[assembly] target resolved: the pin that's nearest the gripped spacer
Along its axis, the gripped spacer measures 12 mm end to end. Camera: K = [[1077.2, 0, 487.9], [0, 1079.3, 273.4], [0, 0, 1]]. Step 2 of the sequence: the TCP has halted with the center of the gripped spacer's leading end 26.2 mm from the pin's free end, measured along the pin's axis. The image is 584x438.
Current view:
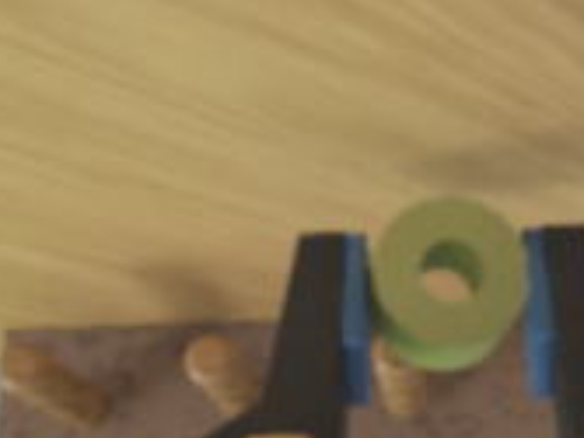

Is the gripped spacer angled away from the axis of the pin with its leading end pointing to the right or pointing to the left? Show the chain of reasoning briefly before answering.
Leading end at (440, 298)
10 mm back along its center line: (450, 274)
If it were straight, that would be at (439, 274)
The difference has a component of 10.9 px to the right
At about 8.07 px/mm, that's 10.9 / 8.07 = 1.4 mm
Its rear end leans asin(1.4 / 10) = 8° that way, so its leading end points to the left
So: left

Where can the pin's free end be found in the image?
(396, 350)

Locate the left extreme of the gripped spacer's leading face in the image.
(367, 294)

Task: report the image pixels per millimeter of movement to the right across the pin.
6.4

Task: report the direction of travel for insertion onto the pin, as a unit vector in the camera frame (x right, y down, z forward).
[-0.03, 0.32, 0.95]

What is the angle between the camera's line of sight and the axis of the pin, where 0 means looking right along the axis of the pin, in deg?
15

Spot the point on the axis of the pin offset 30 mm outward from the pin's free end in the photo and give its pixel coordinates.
(385, 292)

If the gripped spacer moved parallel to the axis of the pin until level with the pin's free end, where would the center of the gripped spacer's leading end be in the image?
(442, 348)

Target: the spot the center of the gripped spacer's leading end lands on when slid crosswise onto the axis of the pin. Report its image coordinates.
(386, 300)
